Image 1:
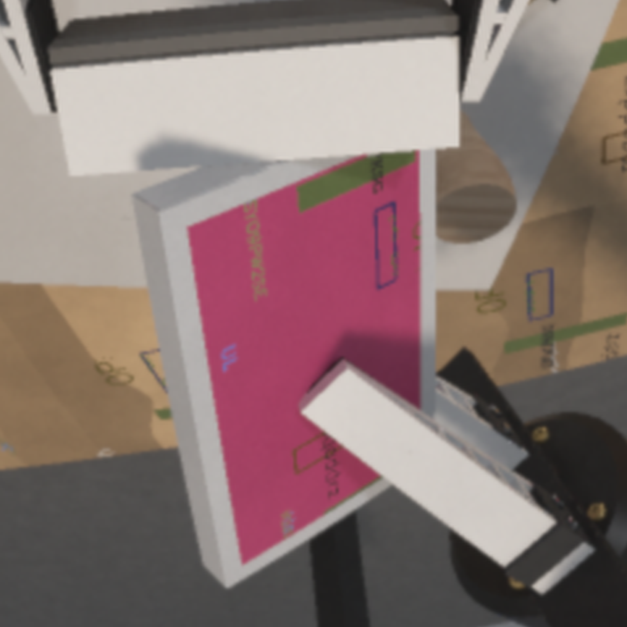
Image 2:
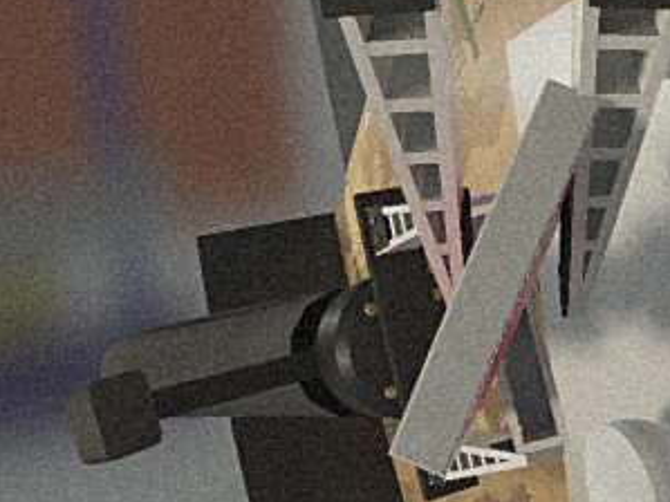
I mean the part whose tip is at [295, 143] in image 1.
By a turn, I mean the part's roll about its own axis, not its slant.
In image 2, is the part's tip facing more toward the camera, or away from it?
Away

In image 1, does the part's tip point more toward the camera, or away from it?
Toward

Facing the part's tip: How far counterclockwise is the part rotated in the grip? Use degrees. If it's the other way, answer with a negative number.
24
